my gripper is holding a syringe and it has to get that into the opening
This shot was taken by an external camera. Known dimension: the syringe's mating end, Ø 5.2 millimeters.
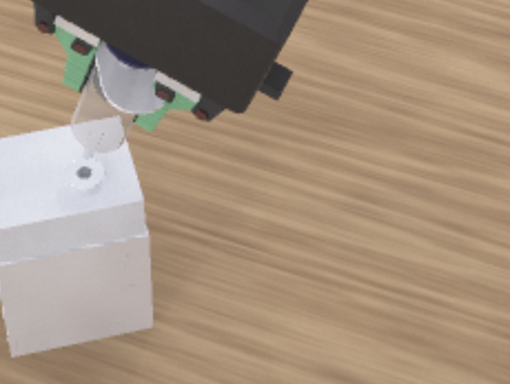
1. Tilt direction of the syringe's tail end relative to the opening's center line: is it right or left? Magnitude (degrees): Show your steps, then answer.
Lower end at (86, 155)
50 mm back along its center line: (118, 84)
If it were straight, that would be at (79, 66)
The difference has a component of 37.8 px right
At about 2.75 px/mm, that's 37.8 / 2.75 = 13.7 mm
Its tail end leans asin(13.7 / 50) = 16° that way, so its lower end points left
Answer: Right, 16°

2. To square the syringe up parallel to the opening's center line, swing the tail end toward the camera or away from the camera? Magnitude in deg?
Away, 10°
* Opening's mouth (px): (84, 172)
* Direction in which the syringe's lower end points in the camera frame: [-0.26, 0.57, 0.78]
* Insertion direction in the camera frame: [0.03, 0.70, 0.72]
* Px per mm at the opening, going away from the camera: 2.0
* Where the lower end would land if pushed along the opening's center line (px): (88, 171)
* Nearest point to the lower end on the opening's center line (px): (83, 156)
